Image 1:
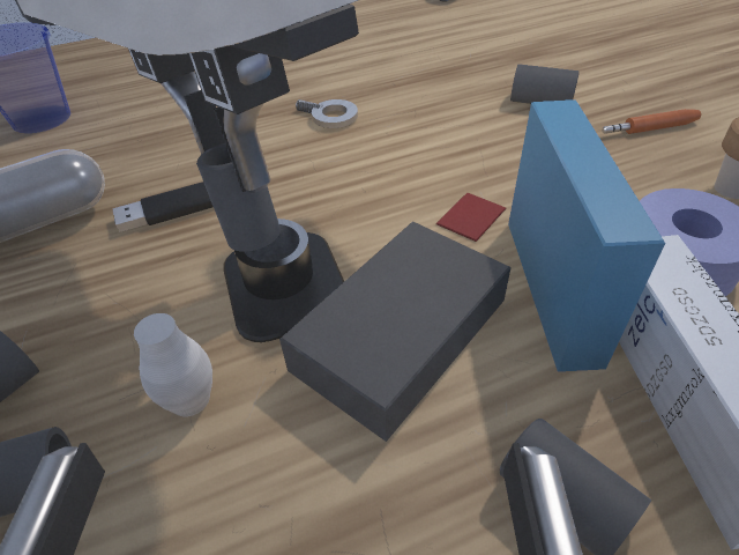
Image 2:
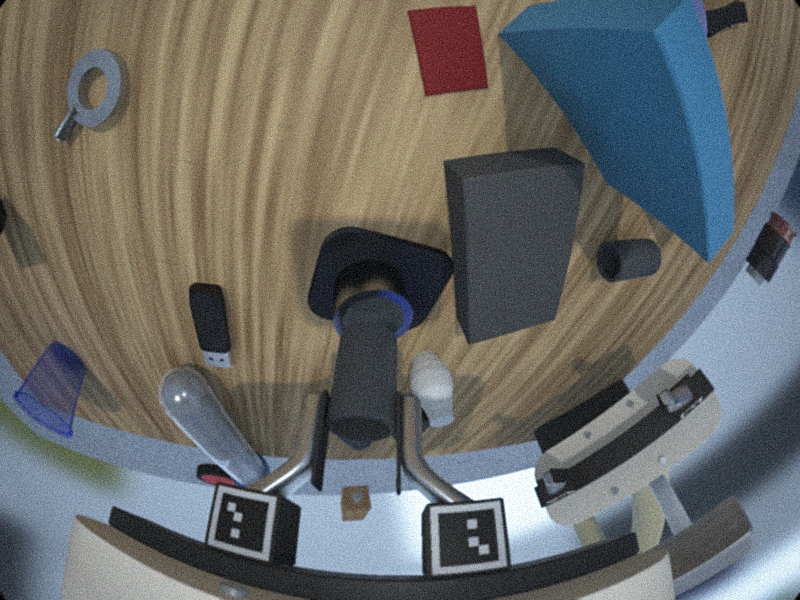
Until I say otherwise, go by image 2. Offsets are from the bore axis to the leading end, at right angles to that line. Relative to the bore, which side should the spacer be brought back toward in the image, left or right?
Right
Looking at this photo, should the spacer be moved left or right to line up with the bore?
It should be moved right.
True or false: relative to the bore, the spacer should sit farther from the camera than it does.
False
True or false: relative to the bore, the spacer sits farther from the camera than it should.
True
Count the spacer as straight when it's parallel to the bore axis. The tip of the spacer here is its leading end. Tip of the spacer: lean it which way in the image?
Left
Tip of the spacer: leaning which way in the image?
Right
